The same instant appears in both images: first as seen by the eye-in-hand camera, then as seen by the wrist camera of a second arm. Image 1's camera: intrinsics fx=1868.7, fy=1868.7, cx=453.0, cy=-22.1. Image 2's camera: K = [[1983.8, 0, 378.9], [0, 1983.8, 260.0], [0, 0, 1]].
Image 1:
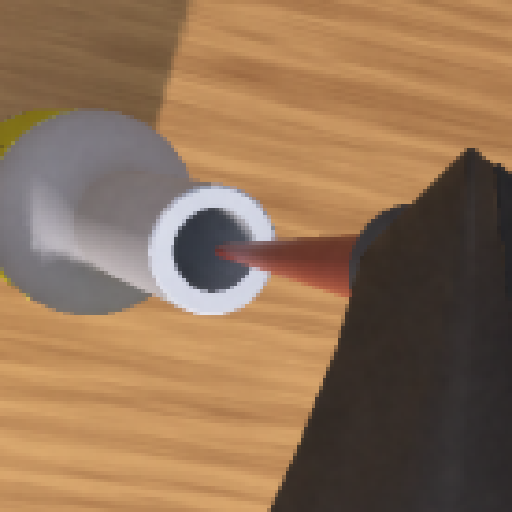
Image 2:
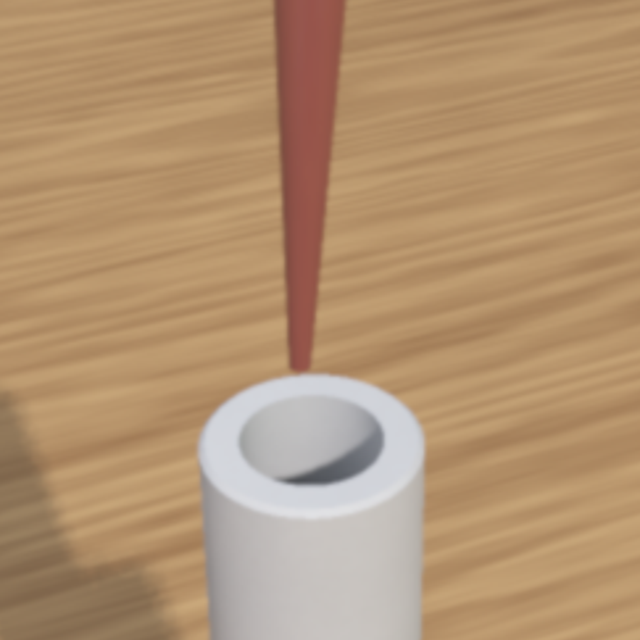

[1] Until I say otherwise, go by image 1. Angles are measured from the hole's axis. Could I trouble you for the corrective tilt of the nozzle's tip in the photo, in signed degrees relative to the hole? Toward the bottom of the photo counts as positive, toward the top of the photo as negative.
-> -2°
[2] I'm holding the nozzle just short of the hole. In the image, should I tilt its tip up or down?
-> Up
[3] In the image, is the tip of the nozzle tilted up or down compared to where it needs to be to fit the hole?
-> down
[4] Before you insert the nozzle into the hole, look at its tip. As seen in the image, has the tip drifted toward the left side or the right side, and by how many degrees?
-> The left side, 4 degrees
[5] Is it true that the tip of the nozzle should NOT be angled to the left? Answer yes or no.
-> yes
